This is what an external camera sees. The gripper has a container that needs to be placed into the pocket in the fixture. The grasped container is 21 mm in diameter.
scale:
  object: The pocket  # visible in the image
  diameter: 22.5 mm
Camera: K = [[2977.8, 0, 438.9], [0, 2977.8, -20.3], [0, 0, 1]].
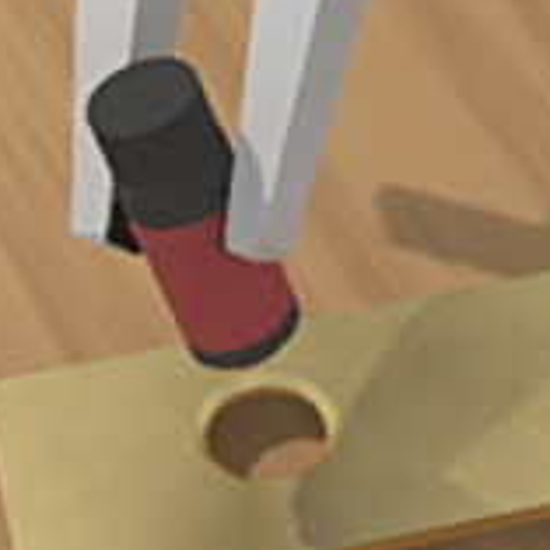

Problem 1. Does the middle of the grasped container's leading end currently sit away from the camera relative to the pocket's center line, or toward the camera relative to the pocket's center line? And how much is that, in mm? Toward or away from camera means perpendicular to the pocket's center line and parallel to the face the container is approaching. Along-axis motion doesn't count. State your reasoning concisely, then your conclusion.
Leading end at [247, 334], pocket at [266, 426]
Gap along the axis ≈ 27.6 mm
Pushed straight in, it lands at [249, 433]
Its miss has a component of 6.2 px toward the camera
Scale that way ≈ 4.3 px/mm
Offset = 6.2 / 4.3 = 1.4 mm
Answer: Toward, 1.4 mm

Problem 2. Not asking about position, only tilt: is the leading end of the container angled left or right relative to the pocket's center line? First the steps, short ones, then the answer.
Leading end at [247, 334]
50 mm back along its center line: [154, 126]
If it were straight, that would be at [242, 137]
The difference has a component of 88.2 px left
At about 6.03 px/mm, that's 88.2 / 6.03 = 14.6 mm
Its top leans asin(14.6 / 50) = 17° that way, so its leading end points right
Answer: Right

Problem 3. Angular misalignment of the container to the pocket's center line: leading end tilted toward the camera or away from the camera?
Toward

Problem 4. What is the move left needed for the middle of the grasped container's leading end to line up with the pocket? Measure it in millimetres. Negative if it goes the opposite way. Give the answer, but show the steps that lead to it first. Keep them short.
Leading end at [247, 334], pocket at [266, 426]
Gap along the axis ≈ 27.6 mm
Pushed straight in, it lands at [249, 433]
Its miss has a component of 16.9 px left
Scale that way ≈ 5.46 px/mm
Offset = 16.9 / 5.46 = 3.1 mm
Answer: -3.1
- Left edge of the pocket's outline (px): [205, 428]
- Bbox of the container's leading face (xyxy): [201, 300, 293, 369]
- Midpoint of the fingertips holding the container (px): [179, 252]
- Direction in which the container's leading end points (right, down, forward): [0.27, 0.77, 0.58]
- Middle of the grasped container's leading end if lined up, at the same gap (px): [264, 328]
